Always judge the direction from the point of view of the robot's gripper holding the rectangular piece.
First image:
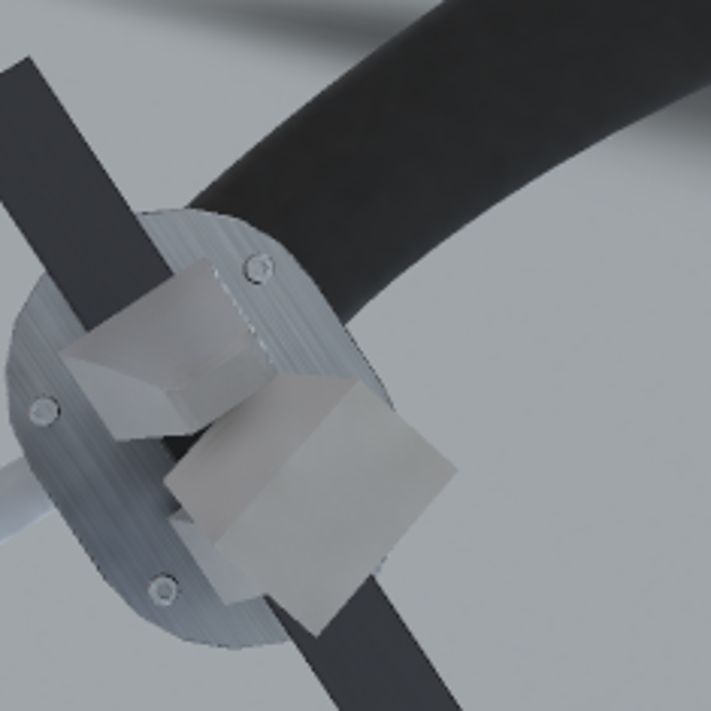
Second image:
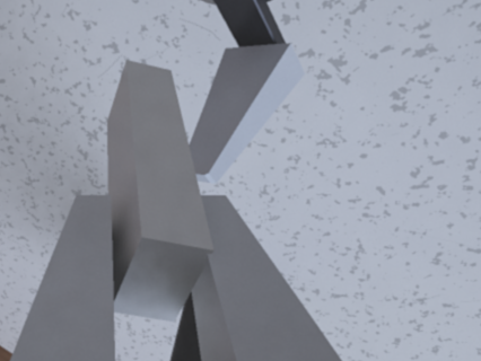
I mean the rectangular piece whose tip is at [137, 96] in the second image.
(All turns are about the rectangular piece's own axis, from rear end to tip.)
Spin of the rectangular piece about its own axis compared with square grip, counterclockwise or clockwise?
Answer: Clockwise
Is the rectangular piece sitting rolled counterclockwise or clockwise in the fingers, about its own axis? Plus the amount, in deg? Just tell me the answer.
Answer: 14.3° clockwise
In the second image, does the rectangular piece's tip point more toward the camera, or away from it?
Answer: Away
